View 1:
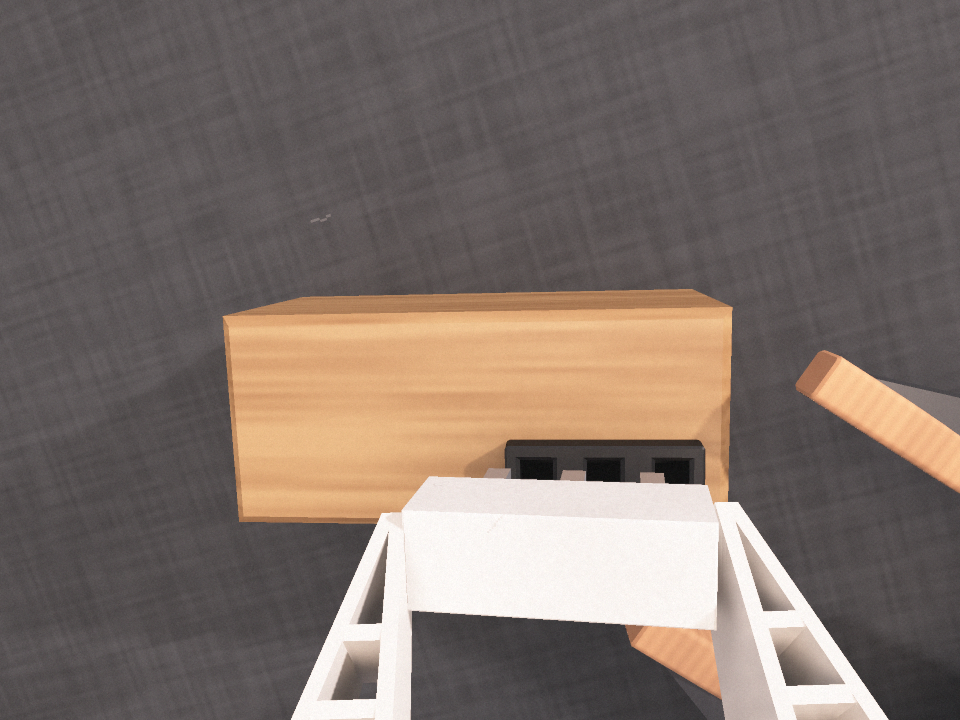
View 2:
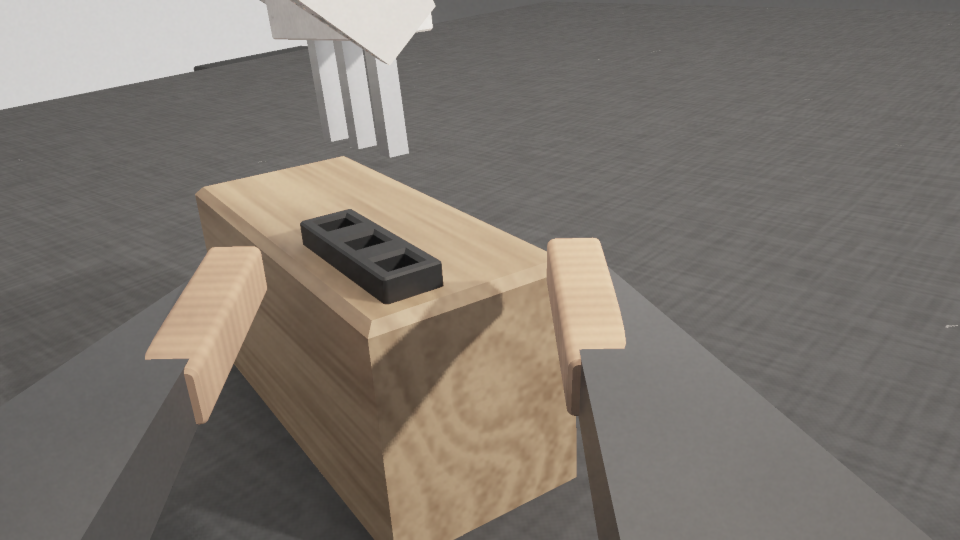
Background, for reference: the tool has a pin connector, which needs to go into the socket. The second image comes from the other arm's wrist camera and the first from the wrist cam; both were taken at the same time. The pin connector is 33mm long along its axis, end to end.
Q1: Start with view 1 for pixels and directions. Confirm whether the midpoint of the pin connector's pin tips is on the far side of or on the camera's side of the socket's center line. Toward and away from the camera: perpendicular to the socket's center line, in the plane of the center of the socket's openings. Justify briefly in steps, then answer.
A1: View 1: leading end at (574, 481), socket at (603, 477)
View 2: leading end at (363, 145), socket at (365, 239)
Let g be the gap along the axis, d the offset away from view 1's camera, and s the offset to the right in view 1
s ≈ -4.9 mm
In view 1 it looks 0.0 mm out along the axis: 0.3 g + 0.95 d + 0.05 s = 0.0
In view 2 it looks 16.7 mm out along the axis: 0.93 g - 0.17 d - 0.32 s = 16.7
Solving: g = 15.4 mm, d = -4.6 mm
Final answer: Camera's side
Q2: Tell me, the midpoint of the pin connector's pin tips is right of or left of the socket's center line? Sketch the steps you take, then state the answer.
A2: Leading end at (574, 481), socket at (603, 477)
Gap along the axis ≈ 15.3 mm
Pushed straight in, it lands at (573, 454)
Its miss has a component of 27.9 px left
Scale that way ≈ 5.66 px/mm
Offset = 27.9 / 5.66 = 4.9 mm
Final answer: Left
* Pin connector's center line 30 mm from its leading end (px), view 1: (556, 558)
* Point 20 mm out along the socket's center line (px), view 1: (609, 517)
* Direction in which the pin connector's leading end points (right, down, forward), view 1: [0.19, -0.16, 0.97]
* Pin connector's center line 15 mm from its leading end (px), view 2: (350, 60)
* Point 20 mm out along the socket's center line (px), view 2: (351, 129)
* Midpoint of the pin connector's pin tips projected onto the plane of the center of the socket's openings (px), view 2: (372, 225)
